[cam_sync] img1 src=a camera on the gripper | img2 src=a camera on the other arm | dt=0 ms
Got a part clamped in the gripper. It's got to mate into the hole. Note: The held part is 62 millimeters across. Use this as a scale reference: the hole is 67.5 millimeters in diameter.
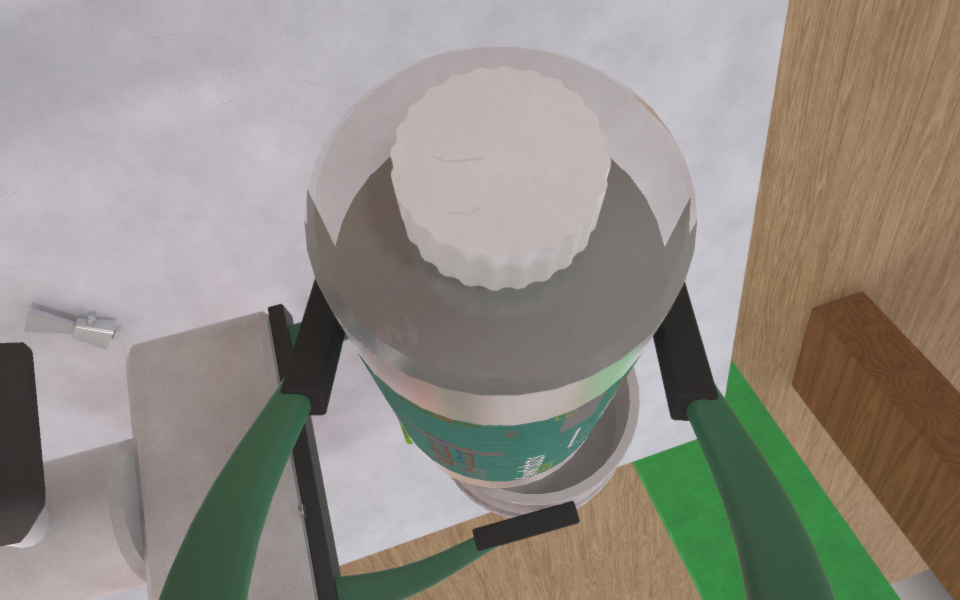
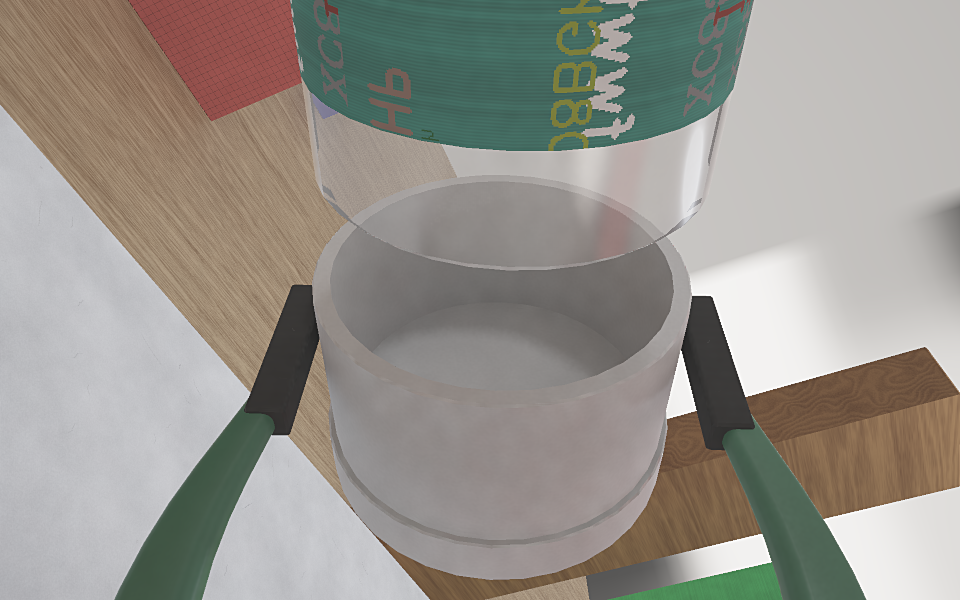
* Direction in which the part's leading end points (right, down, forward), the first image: [0.02, 0.35, 0.94]
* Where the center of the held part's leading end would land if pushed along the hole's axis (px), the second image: (506, 306)
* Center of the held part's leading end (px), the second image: (511, 165)
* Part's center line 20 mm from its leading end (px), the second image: (516, 40)
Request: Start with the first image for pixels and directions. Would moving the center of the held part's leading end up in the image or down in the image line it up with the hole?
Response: Up
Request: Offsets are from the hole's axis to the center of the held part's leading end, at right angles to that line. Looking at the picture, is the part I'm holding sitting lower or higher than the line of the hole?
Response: lower
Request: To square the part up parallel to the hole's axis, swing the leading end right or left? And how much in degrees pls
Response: Right, 1°
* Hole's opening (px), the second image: (501, 267)
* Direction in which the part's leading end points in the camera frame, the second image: [-0.01, 0.79, 0.62]
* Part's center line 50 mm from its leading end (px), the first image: (498, 336)
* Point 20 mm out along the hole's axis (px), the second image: (503, 179)
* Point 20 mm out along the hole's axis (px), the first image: (533, 380)
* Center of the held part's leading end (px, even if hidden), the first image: (497, 386)
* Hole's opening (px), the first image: (531, 394)
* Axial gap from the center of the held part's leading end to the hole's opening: 30 mm
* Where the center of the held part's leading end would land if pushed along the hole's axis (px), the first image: (499, 406)
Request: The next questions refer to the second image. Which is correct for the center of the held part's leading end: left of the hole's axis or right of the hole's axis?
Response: Right
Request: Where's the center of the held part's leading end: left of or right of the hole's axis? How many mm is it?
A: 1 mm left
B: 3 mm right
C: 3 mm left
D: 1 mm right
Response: D
